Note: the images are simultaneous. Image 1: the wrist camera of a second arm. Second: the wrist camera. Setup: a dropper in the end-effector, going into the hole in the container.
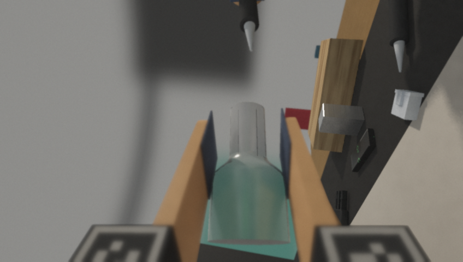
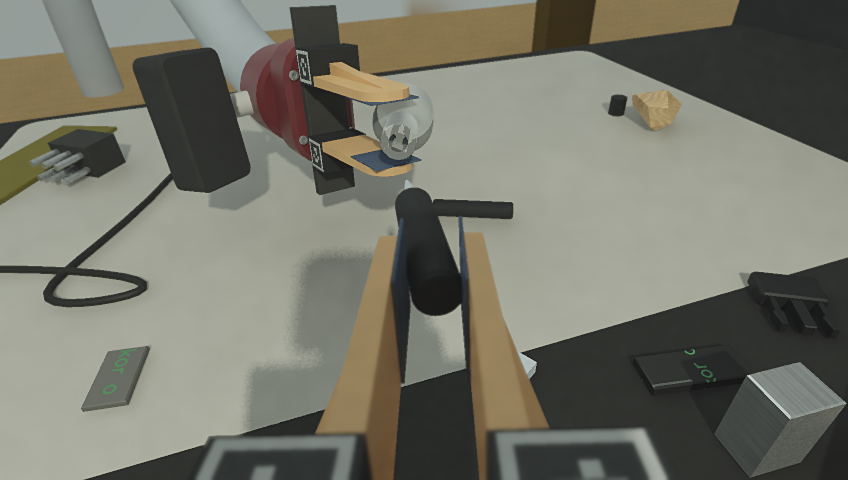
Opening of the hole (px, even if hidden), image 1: x=247, y=110
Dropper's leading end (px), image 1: x=251, y=50
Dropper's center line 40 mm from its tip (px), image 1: x=248, y=7
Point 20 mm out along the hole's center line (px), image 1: x=247, y=73
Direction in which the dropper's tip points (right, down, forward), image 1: [0.00, 0.82, -0.57]
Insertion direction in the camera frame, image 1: [-0.02, 0.90, -0.44]
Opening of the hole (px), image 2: x=398, y=142
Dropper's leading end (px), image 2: x=406, y=181
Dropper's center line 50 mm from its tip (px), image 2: x=425, y=247
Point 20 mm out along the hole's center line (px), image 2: x=394, y=158
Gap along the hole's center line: 39.0 mm
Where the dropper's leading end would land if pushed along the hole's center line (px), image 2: x=411, y=147
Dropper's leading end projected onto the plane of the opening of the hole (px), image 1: x=252, y=116
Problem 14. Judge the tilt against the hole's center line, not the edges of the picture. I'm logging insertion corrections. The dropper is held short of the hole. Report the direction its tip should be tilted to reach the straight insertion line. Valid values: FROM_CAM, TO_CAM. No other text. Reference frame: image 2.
TO_CAM
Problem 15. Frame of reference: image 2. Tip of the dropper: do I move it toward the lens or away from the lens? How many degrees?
Toward the lens, 4°
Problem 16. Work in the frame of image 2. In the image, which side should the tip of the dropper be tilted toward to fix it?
Right
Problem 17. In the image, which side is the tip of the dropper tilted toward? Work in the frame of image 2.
Left
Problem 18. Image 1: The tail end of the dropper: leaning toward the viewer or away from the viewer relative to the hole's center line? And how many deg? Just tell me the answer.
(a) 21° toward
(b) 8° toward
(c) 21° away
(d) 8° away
d
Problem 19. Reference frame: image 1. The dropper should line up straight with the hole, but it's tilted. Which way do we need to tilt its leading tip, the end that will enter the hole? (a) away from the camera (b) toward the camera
a
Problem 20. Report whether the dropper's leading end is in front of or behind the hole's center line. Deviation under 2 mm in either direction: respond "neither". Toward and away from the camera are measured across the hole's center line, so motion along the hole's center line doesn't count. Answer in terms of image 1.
Behind
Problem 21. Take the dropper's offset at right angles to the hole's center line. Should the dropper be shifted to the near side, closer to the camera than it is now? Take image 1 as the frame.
Yes
